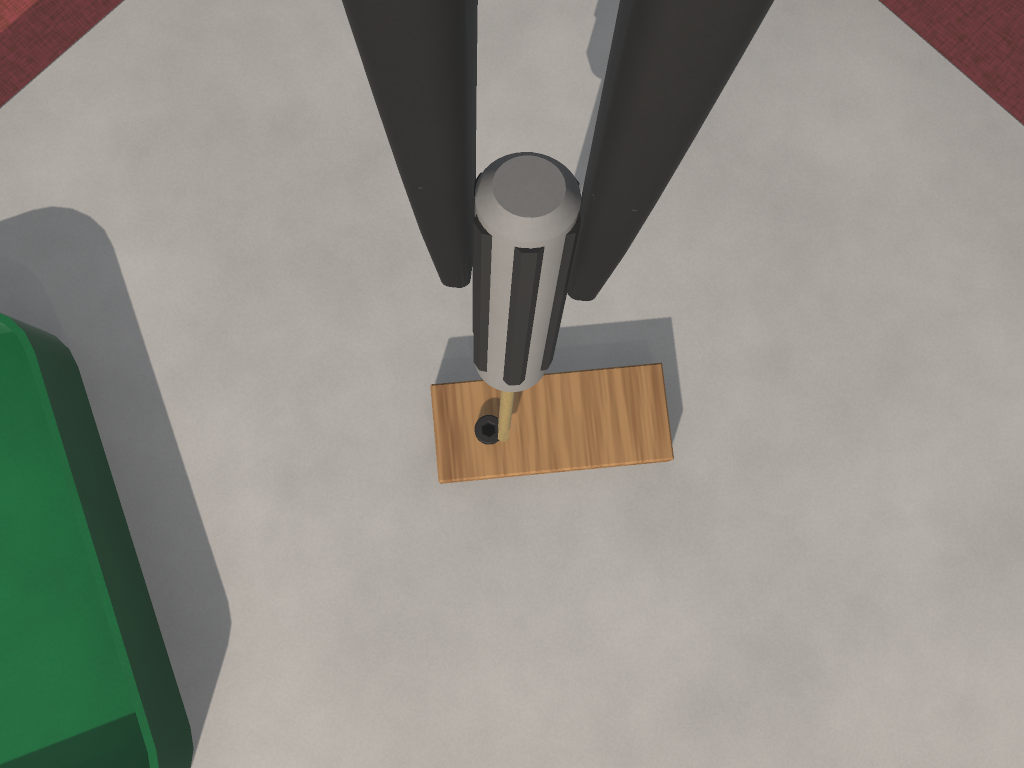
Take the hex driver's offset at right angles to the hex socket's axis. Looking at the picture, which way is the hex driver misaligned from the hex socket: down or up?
Down
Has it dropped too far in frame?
Yes
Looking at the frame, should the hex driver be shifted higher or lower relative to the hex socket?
Higher
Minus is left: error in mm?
4.6 mm
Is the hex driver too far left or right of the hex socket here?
right
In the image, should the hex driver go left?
Yes
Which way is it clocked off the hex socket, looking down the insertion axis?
Clockwise
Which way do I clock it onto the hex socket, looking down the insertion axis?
Counterclockwise
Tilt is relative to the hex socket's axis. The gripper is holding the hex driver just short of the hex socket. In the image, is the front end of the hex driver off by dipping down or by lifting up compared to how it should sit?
down
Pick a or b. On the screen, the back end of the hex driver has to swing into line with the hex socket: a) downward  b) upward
a
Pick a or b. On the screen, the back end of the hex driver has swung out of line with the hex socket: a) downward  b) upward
b
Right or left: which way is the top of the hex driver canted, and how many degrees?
Right, 2 degrees
